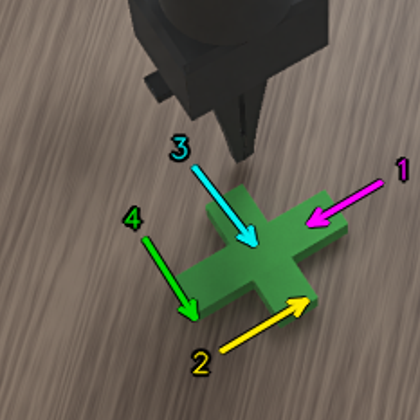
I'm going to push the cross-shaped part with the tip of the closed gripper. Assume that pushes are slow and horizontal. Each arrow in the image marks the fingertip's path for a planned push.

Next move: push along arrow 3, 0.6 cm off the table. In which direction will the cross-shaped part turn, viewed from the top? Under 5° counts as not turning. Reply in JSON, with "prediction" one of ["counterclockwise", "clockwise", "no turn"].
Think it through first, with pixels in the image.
The push goes from [194, 167] to [253, 243].
In the image, it goes mostly down.
The center of mass is at [261, 255].
The push's line passes through the center of mass.
Pushing down, through the center of mass, slides it with almost no turn.
Answer: {"prediction": "no turn"}
